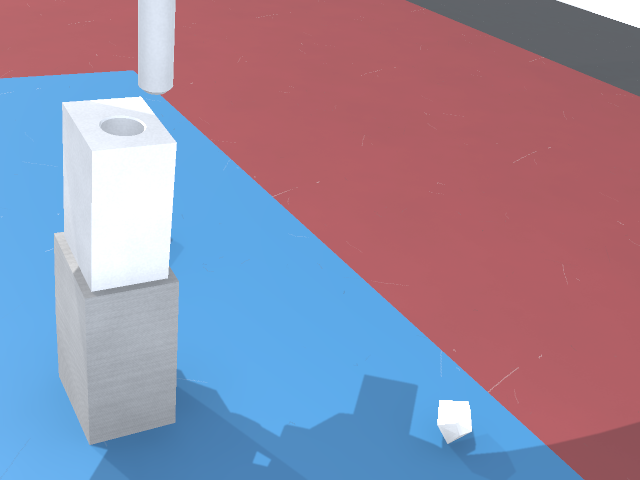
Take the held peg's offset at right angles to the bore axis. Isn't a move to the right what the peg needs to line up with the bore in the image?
No
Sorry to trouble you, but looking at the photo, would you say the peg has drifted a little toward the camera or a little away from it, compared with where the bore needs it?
away
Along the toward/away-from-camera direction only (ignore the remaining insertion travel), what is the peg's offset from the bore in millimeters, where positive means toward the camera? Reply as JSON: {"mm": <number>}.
{"mm": -3}
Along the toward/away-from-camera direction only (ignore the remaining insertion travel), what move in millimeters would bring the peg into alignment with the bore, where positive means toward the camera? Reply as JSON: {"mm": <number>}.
{"mm": 3}
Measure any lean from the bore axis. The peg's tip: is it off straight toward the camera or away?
Away, by 4°.
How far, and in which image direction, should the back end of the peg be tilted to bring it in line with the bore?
2° to the right
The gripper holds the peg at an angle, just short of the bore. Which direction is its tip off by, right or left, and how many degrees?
Right, 2 degrees
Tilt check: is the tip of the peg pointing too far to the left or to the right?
right
